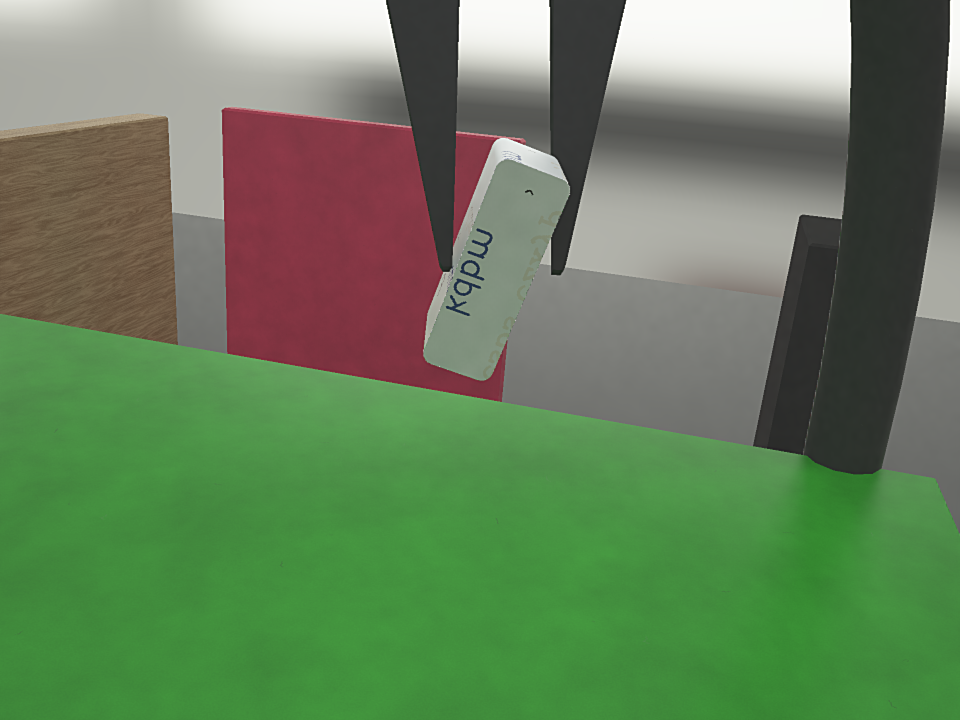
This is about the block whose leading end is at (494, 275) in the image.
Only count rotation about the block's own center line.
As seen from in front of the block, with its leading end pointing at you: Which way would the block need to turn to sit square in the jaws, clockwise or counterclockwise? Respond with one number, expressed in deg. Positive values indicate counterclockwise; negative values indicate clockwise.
+19
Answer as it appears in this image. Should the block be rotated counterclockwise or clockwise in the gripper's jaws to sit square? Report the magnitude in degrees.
counterclockwise, 19°
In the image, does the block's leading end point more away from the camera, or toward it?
toward
